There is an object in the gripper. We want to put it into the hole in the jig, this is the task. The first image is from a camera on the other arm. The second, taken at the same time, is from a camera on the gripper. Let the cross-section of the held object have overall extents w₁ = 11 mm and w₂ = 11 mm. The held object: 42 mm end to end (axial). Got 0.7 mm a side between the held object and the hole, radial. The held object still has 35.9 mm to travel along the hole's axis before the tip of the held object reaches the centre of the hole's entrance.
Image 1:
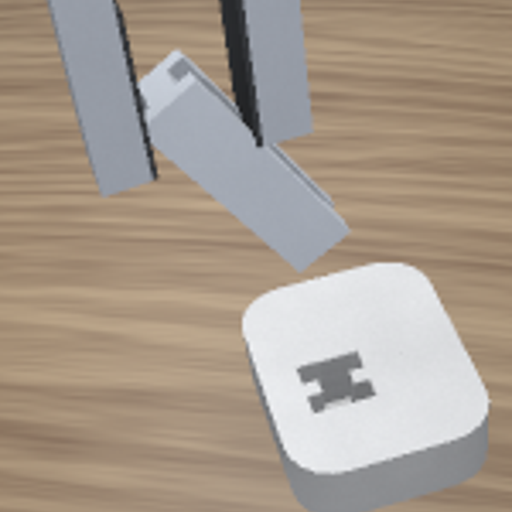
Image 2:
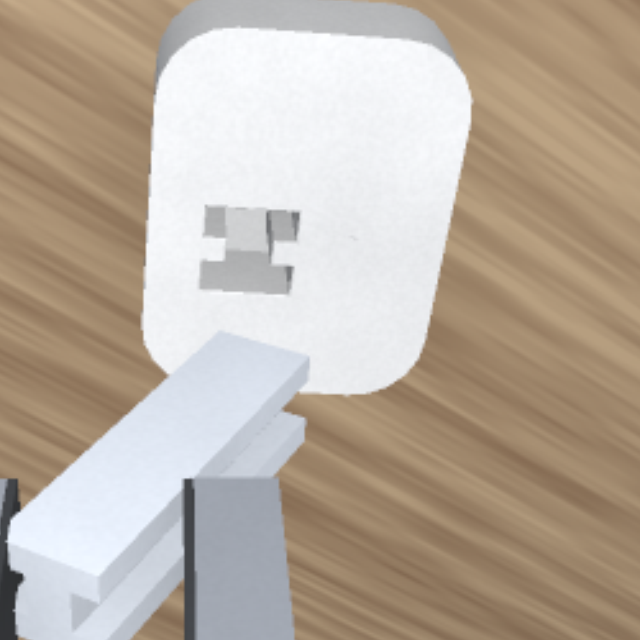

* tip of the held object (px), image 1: (314, 233)
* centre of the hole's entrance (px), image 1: (335, 381)
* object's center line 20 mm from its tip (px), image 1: (245, 168)
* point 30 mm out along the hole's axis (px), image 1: (321, 265)
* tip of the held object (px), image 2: (262, 386)
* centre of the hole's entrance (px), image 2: (248, 252)
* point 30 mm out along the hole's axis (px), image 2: (259, 372)
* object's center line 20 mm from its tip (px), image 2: (172, 478)
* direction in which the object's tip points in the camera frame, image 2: [0.48, -0.52, 0.70]
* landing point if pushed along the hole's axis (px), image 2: (248, 239)
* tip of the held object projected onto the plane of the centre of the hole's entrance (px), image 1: (332, 374)
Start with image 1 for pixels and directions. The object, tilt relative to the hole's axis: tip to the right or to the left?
right
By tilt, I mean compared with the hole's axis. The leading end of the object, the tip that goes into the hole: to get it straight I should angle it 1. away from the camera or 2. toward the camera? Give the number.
2
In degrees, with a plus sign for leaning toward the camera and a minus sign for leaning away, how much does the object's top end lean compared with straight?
+8°
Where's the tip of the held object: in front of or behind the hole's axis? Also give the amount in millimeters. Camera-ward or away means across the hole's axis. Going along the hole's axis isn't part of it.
2 mm behind
